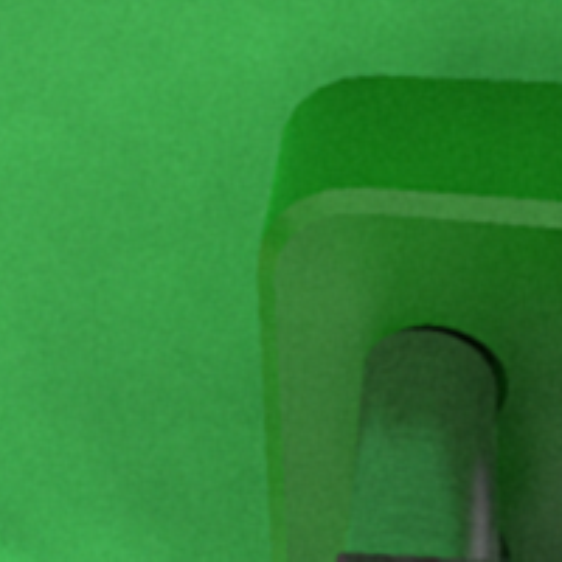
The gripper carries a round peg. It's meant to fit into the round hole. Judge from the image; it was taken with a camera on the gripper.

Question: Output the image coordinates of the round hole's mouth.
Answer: (438, 377)
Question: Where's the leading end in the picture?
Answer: (428, 380)
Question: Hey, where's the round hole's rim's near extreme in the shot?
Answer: (440, 325)
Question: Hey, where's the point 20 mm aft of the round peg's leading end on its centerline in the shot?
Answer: (422, 521)
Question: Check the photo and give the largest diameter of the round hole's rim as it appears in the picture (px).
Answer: 140 px
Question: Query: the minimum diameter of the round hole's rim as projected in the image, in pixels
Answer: 100 px
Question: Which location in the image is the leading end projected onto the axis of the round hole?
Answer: (438, 385)
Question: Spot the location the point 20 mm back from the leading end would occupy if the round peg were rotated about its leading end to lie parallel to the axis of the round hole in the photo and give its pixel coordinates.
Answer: (422, 521)
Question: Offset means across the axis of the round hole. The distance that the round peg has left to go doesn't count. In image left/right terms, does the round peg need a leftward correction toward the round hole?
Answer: No
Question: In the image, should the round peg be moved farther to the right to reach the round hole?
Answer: Yes
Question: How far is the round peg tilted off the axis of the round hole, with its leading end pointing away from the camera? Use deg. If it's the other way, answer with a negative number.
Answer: 0
